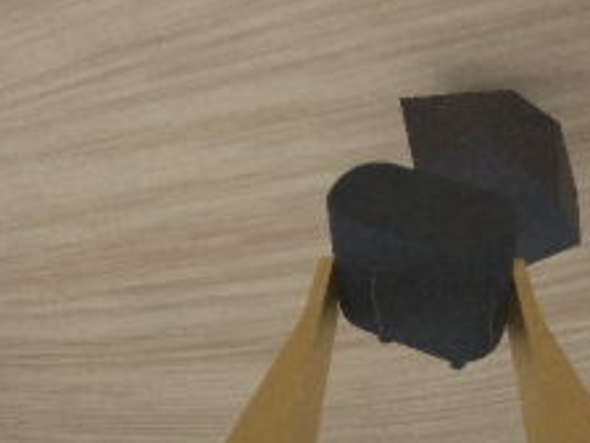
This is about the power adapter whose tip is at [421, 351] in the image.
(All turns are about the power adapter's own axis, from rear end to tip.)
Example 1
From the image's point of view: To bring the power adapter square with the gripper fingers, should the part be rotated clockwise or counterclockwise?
Counterclockwise

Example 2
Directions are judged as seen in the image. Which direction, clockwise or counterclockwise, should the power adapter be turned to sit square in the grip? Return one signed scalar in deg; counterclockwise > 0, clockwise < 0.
24

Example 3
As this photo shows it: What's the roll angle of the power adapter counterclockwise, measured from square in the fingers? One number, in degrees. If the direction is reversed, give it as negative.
-24
